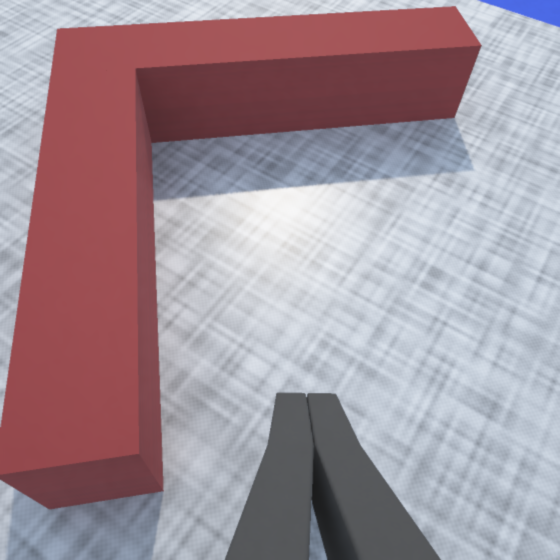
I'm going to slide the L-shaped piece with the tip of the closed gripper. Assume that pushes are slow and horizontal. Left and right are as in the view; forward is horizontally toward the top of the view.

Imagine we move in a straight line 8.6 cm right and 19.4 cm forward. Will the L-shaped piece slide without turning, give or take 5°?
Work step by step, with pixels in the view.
The push goes from [305, 420] to [479, 13].
In the view, it goes mostly up.
The center of mass is at [203, 145].
The push's line passes right of the center of mass.
Pushing up, right of the center of mass, turns it counterclockwise.
Answer: No.
